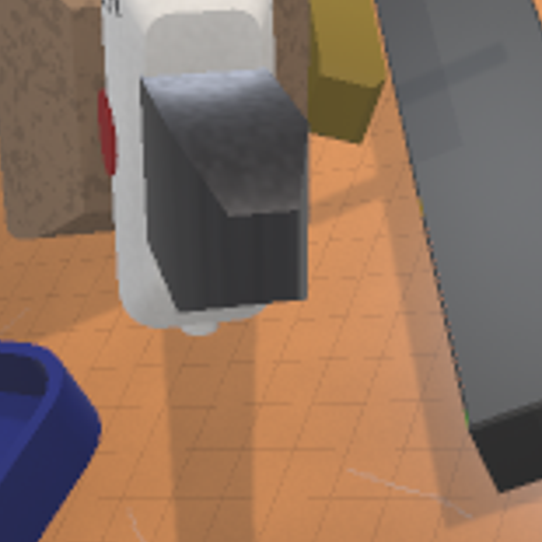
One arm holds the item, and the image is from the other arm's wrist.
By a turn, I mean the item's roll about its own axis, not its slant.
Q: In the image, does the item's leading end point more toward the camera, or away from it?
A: Toward
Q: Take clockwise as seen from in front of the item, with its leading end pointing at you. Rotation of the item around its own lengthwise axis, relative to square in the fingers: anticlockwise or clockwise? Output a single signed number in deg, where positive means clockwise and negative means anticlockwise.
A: -16
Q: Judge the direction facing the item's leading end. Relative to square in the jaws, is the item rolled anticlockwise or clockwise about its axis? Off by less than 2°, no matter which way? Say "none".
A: Anticlockwise
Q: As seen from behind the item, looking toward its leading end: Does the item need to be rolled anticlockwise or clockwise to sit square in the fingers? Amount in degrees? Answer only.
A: 16° anticlockwise
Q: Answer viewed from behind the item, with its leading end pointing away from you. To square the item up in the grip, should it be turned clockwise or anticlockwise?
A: Anticlockwise
